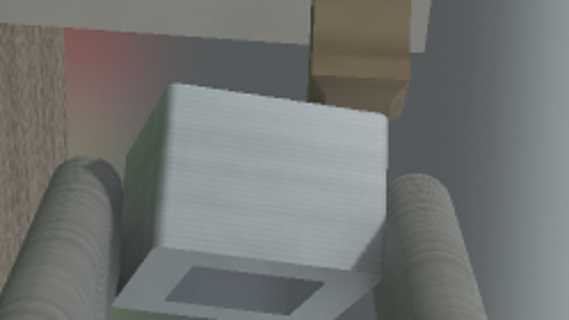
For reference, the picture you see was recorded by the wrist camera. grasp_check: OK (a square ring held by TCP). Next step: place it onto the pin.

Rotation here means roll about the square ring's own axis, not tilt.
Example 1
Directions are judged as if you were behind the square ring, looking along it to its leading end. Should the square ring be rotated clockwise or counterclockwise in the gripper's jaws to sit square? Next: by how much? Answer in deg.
Counterclockwise, 14 degrees
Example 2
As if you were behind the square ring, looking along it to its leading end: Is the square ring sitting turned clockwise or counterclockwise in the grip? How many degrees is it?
Clockwise, 14 degrees
